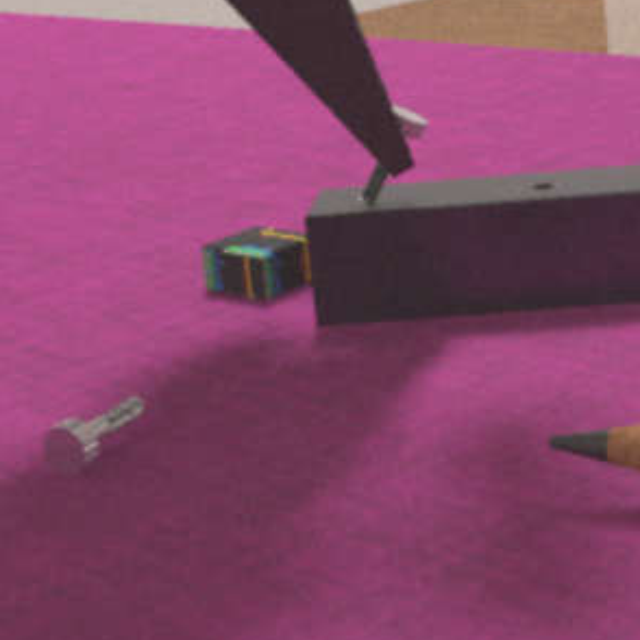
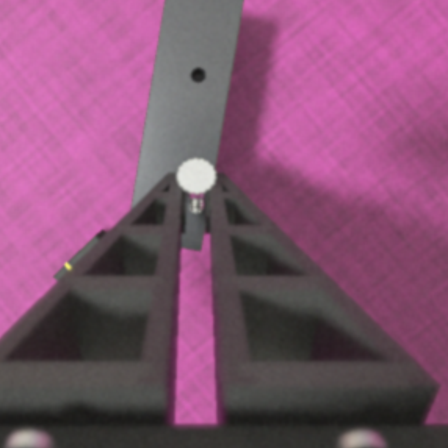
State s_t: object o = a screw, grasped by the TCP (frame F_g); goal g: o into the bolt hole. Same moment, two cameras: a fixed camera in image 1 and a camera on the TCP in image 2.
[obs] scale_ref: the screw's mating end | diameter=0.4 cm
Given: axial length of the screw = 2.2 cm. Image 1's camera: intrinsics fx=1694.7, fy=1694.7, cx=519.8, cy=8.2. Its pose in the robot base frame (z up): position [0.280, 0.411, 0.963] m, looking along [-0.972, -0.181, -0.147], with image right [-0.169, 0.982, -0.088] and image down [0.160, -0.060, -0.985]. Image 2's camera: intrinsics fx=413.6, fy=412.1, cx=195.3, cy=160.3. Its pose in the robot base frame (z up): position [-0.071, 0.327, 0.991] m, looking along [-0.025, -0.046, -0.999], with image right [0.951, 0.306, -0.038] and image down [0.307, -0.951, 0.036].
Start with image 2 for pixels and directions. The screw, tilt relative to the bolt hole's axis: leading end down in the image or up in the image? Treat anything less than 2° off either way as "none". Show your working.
Leading end at (196, 206)
20 mm back along its center line: (196, 178)
If it were straight, that would be at (193, 218)
The difference has a component of 39.1 px up in the image
At about 3.95 px/mm, that's 39.1 / 3.95 = 9.9 mm
Its tail end leans asin(9.9 / 20) = 30° that way, so its leading end points down in the image
=> down
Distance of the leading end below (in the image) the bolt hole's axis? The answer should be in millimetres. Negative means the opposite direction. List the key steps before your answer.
Leading end at (196, 206), bolt hole at (198, 75)
Gap along the axis ≈ 1.0 mm
Pushed straight in, it lands at (196, 206)
Its miss has a component of 131.1 px down in the image
Scale that way ≈ 3.35 px/mm
Offset = 131.1 / 3.35 = 39.1 mm
=> 39.1
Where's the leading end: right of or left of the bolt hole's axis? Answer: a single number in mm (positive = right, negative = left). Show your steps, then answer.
Leading end at (196, 206), bolt hole at (198, 75)
Gap along the axis ≈ 1.0 mm
Pushed straight in, it lands at (196, 206)
Its miss has a component of 2.0 px left
Scale that way ≈ 3.36 px/mm
Offset = 2.0 / 3.36 = 0.6 mm
=> -0.6
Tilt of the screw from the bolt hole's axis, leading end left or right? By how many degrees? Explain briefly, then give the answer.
Leading end at (196, 206)
20 mm back along its center line: (196, 178)
If it were straight, that would be at (193, 218)
The difference has a component of 2.6 px right
At about 3.98 px/mm, that's 2.6 / 3.98 = 0.7 mm
Its tail end leans asin(0.7 / 20) = 2° that way, so its leading end points left
=> left, 2°
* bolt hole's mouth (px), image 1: (543, 186)
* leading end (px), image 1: (367, 202)
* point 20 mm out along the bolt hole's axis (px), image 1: (535, 98)
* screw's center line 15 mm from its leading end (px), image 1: (395, 141)
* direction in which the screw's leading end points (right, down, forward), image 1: [-0.42, 0.90, 0.10]
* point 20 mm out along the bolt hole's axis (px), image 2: (195, 61)
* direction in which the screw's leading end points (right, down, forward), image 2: [0.00, 0.46, 0.89]
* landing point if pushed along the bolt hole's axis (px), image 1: (367, 207)
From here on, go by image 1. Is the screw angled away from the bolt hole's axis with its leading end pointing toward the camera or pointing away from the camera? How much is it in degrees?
0°
